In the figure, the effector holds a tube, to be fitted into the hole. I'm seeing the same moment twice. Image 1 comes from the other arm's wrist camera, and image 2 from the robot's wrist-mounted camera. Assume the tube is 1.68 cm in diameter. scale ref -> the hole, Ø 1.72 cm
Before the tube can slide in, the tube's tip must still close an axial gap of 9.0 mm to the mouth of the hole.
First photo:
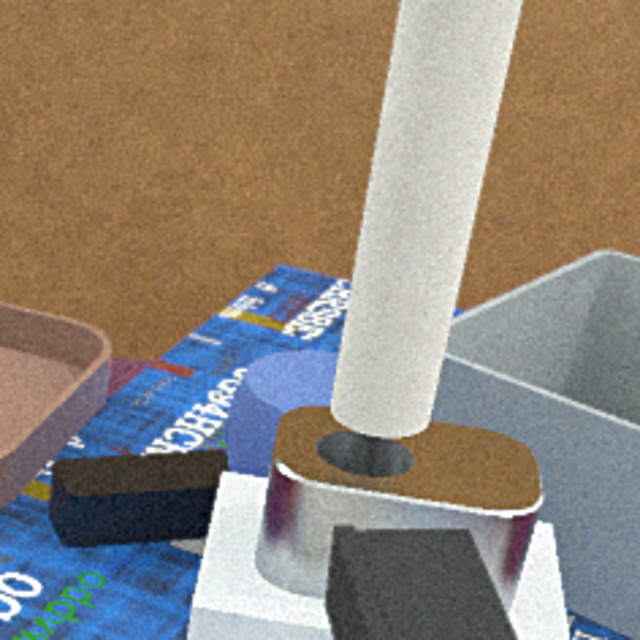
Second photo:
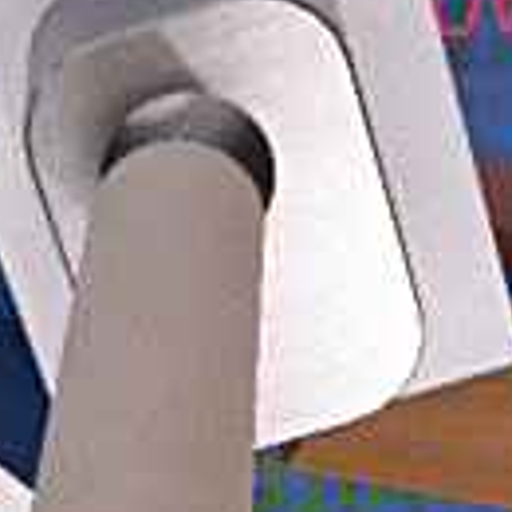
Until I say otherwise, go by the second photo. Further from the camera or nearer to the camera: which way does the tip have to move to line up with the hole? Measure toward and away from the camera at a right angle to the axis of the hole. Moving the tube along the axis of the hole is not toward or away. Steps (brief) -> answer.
The second photo: tip at (176, 226), hole at (188, 179)
The first photo: tip at (379, 412), hole at (364, 453)
Let g be the gap along the axis, d the offset away from the second photo's camera, and s the offset to the right in the second photo
s ≈ -1.5 mm
In the second photo it looks 4.2 mm out along the axis: 0.34 g + 0.94 d + 0.01 s = 4.2
In the first photo it looks 7.3 mm out along the axis: 0.9 g - 0.06 d + 0.44 s = 7.3
Solving: g = 8.9 mm, d = 1.3 mm
=> Nearer
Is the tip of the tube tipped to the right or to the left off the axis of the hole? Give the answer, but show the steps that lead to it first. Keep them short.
Tip at (176, 226)
50 mm back along its center line: (148, 457)
If it were straight, that would be at (196, 455)
The difference has a component of 48.0 px to the left
At about 12.6 px/mm, that's 48.0 / 12.6 = 3.8 mm
Its back end leans asin(3.8 / 50) = 4° that way, so its tip points to the right
=> Right
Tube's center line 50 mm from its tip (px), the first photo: (436, 126)
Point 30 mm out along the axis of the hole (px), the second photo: (200, 297)
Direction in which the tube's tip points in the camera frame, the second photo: [0.10, -0.56, 0.83]
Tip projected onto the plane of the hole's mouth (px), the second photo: (173, 193)
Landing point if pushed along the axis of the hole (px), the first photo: (369, 458)
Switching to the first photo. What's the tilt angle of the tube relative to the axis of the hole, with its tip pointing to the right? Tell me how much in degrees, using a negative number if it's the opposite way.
1
